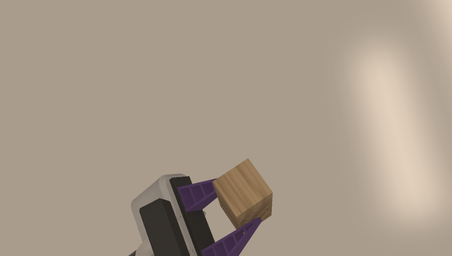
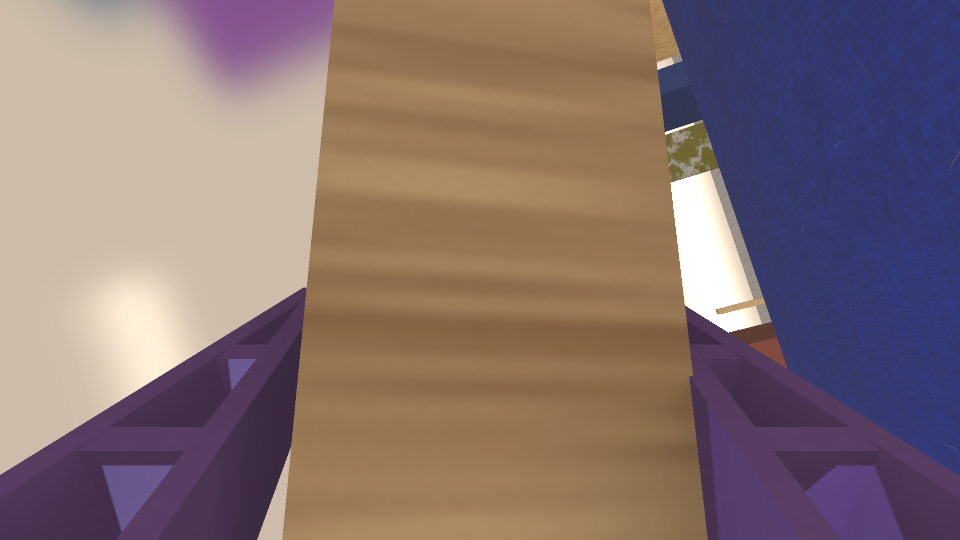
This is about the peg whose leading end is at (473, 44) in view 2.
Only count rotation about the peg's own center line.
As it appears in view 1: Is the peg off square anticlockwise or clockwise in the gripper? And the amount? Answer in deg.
11.8° anticlockwise
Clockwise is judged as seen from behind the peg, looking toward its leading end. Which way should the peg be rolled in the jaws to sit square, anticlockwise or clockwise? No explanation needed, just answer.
Anticlockwise
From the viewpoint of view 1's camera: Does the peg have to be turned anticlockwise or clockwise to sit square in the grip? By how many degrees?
11.8° clockwise
